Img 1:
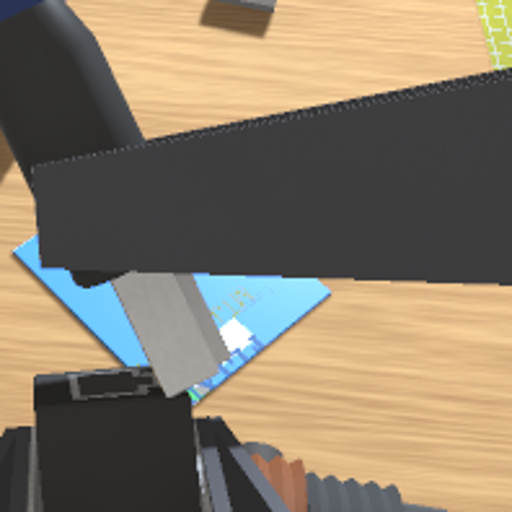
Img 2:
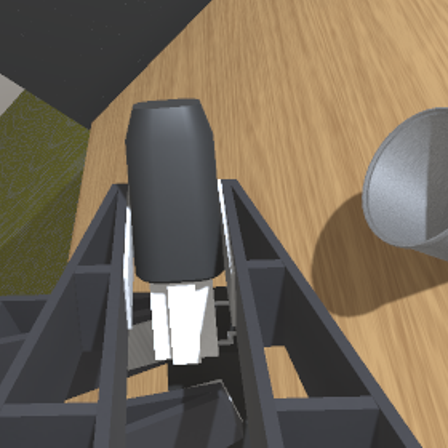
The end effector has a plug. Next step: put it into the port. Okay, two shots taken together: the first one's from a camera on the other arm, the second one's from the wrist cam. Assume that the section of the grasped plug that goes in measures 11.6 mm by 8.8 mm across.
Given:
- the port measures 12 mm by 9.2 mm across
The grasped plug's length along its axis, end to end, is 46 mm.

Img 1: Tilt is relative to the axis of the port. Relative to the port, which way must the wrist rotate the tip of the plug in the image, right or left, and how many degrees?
Left, 20 degrees
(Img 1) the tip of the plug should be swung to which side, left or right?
left
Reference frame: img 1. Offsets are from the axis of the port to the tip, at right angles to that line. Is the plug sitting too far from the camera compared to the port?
No
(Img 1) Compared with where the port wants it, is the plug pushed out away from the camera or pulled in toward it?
Pulled in
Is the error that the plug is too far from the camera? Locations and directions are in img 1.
No
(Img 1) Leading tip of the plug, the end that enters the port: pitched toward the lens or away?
Away
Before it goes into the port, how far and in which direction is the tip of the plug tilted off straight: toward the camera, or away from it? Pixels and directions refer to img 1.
4° away from the camera
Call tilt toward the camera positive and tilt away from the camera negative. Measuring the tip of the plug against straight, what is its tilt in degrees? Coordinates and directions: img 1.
-4°
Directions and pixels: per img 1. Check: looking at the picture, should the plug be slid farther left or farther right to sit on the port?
Farther left
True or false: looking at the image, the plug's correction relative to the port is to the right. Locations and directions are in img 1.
False
